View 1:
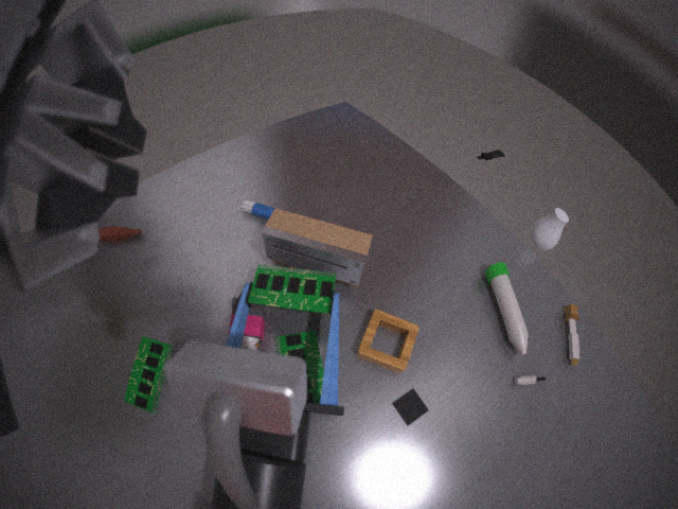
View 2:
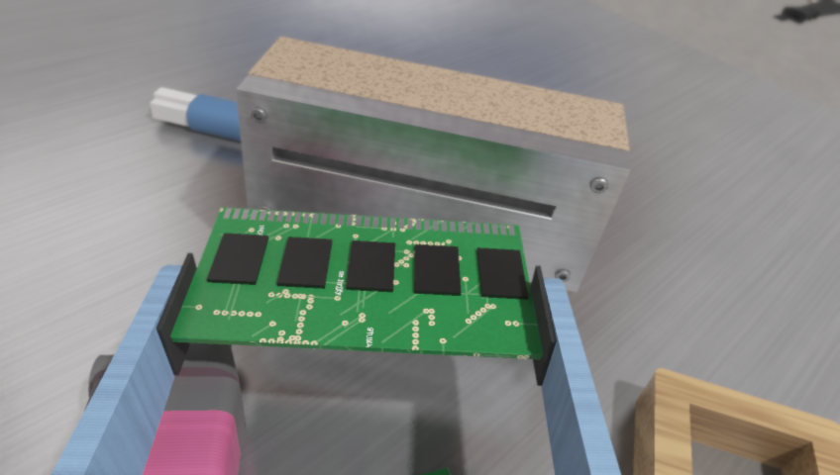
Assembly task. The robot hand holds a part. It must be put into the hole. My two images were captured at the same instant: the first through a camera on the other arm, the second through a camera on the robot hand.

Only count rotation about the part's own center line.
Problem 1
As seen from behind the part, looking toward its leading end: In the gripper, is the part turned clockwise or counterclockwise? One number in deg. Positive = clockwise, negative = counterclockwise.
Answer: 2
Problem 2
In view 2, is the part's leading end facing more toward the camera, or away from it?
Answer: Away
